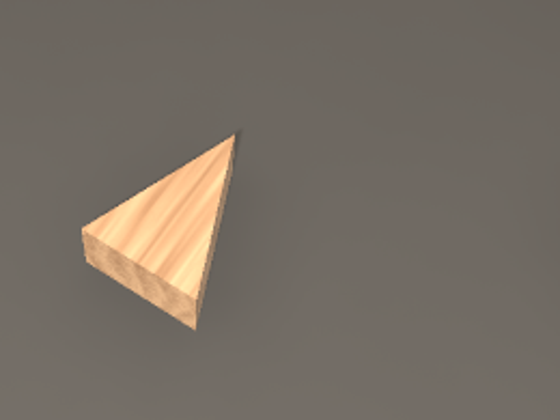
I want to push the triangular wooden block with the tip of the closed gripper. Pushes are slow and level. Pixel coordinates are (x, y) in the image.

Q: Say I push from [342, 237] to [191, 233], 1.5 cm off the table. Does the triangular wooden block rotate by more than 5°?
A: No
